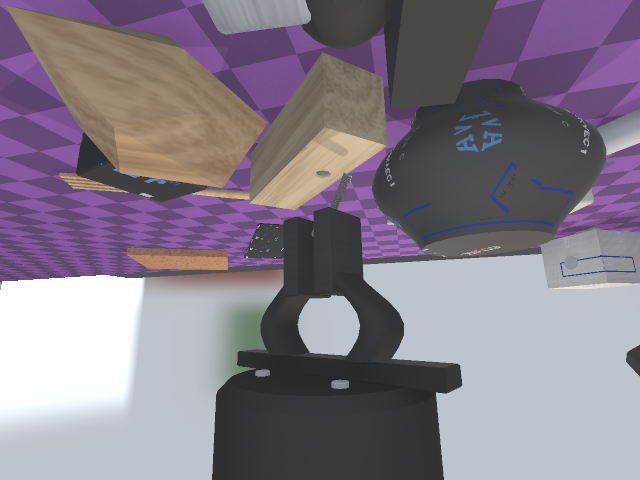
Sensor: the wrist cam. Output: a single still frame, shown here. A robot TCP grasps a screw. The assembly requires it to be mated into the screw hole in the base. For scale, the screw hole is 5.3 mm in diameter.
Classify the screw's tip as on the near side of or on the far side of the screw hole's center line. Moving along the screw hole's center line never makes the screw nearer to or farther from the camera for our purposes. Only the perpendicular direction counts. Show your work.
Tip at [347, 174], screw hole at [322, 174]
Gap along the axis ≈ 5.0 mm
Pushed straight in, it lands at [347, 161]
Its miss has a component of 11.4 px to the near side
Scale that way ≈ 1.14 px/mm
Offset = 11.4 / 1.14 = 10.0 mm
=> Near side
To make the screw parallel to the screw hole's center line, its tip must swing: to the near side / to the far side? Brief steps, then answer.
If it were straight, the screw would be seen about 66° from end-on
It's seen about 86° from end-on
Its back end leans 86 - 66 = 20° to the far side, so its tip points to the near side
=> Far side
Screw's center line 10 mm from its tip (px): [337, 199]
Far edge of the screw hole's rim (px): [322, 177]
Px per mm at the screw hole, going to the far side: 1.1
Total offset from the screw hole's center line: 13.9 mm
